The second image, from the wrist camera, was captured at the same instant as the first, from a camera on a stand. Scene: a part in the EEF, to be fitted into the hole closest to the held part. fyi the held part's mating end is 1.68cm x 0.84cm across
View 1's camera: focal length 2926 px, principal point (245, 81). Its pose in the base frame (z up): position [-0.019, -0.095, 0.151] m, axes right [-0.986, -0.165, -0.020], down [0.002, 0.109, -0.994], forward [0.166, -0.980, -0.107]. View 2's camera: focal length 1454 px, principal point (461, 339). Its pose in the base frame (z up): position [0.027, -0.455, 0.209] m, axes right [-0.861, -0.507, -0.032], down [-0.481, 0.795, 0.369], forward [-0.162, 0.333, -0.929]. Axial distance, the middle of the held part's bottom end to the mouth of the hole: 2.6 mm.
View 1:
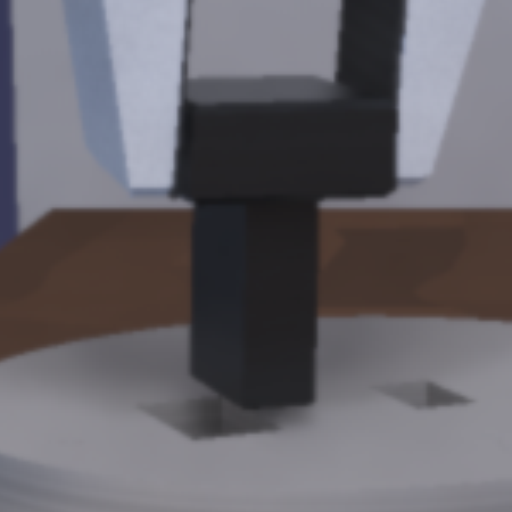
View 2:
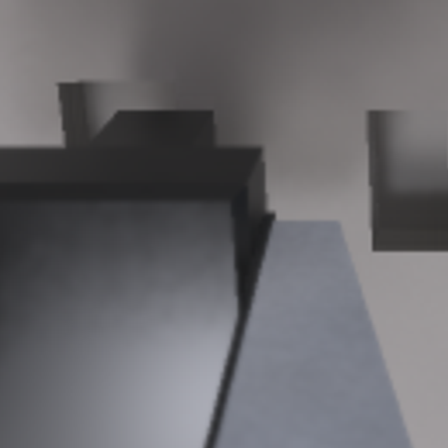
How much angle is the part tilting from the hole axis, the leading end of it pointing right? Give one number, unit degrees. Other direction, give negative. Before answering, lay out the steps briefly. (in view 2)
Leading end at (173, 201)
30 mm back along its center line: (97, 330)
If it were straight, that would be at (82, 319)
The difference has a component of 13.3 px right
At about 13.93 px/mm, that's 13.3 / 13.93 = 1.0 mm
Its rear end leans asin(1.0 / 30) = 2° that way, so its leading end points left
So: -2
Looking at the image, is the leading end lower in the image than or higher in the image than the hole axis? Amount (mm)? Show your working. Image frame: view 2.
Leading end at (173, 201), hole at (126, 184)
Gap along the axis ≈ 2.6 mm
Pushed straight in, it lands at (179, 193)
Its miss has a component of 8.6 px down in the image
Scale that way ≈ 10.56 px/mm
Offset = 8.6 / 10.56 = 0.8 mm
So: Lower, 0.8 mm
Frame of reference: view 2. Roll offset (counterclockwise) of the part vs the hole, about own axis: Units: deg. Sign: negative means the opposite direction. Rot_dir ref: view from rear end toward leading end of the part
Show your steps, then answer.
Across its leading end, its midline runs from (126, 201) to (220, 201)
Matched to the hole, that would run from (126, 202) to (220, 200)
So it's rolled about 1° clockwise
So: -1
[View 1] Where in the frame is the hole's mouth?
(207, 417)
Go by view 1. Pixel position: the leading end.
(251, 391)
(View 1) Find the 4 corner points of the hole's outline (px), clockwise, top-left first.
(133, 405), (221, 396), (285, 430), (193, 440)
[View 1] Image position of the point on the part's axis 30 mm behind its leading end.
(256, 122)
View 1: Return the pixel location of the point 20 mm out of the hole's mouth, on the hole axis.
(203, 238)
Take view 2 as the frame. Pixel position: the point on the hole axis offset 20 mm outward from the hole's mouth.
(64, 252)
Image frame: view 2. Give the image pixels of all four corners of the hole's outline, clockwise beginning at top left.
(57, 82), (174, 81), (192, 281), (80, 281)
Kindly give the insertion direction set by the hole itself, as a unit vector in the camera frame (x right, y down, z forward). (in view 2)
[0.03, -0.37, 0.93]
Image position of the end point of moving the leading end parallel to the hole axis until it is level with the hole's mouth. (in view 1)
(251, 414)
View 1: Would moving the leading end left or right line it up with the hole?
Left
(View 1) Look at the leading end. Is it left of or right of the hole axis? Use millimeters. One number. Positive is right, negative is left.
4.9
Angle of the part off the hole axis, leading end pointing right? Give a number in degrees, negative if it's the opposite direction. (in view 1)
-2
